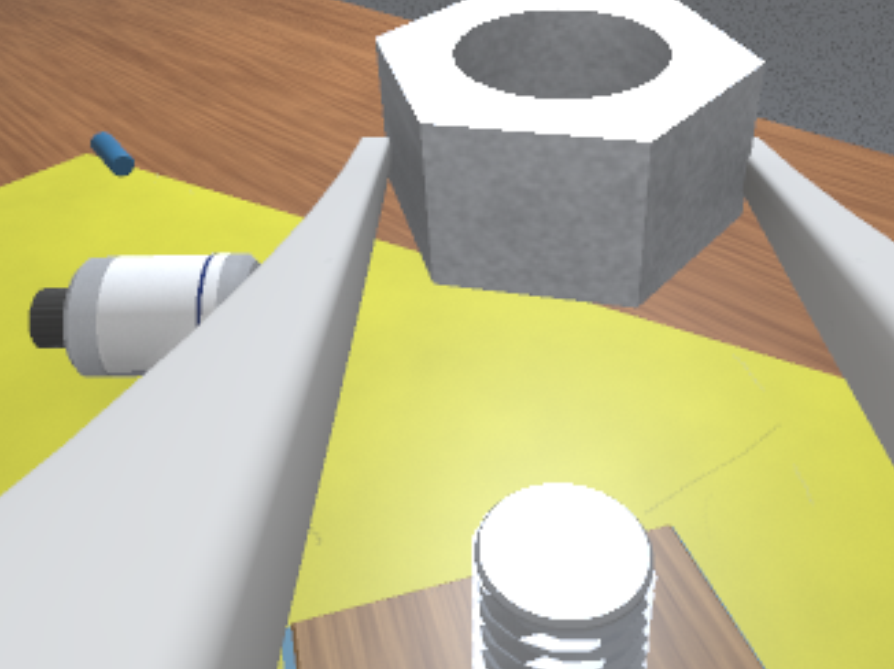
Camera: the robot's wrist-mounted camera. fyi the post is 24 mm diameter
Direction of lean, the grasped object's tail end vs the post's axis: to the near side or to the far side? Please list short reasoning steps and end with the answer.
If it were straight, the grasped object would be seen about 64° from end-on
It's seen about 56° from end-on
Its tail end leans 64 - 56 = 8° to the near side, so its leading end points to the far side
Answer: near side
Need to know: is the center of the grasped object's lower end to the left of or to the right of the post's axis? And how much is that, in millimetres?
left, 2.4 mm
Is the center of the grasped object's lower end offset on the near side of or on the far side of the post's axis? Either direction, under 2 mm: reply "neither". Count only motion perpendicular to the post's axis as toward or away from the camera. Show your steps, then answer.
Leading end at [558, 199], post at [563, 545]
Gap along the axis ≈ 42.1 mm
Pushed straight on, it lands at [549, 461]
Its miss has a component of 82.6 px to the far side
Scale that way ≈ 5.49 px/mm
Offset = 82.6 / 5.49 = 15.0 mm
Answer: far side
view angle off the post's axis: 43 deg
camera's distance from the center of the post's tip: 12.3 cm
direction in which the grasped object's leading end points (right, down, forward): [0.03, 0.85, 0.52]
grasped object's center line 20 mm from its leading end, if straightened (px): [564, 44]
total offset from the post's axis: 15.2 mm
